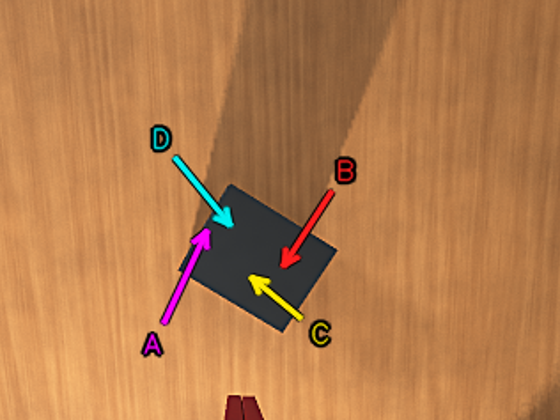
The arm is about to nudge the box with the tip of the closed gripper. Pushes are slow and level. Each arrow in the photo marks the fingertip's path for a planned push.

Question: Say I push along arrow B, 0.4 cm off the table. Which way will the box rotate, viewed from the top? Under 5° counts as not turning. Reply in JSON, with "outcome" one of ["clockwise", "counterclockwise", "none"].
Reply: {"outcome": "clockwise"}
